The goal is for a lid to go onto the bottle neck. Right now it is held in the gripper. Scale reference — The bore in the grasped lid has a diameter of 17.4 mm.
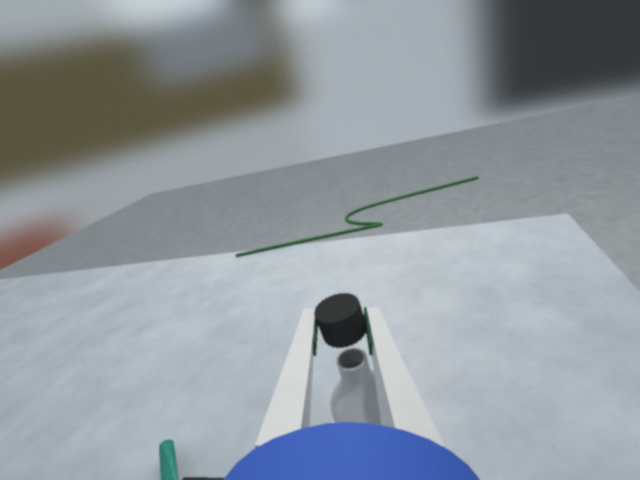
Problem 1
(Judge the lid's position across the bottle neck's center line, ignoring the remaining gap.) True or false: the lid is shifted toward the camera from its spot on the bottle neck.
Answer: False
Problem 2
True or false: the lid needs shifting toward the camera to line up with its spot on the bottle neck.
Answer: True
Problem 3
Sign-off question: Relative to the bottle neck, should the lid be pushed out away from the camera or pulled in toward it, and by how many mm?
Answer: In toward the camera, 5 mm
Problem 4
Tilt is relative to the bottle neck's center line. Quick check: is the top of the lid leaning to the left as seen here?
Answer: Yes.
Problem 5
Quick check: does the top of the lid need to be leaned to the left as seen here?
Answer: No.
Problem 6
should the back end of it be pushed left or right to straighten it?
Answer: right
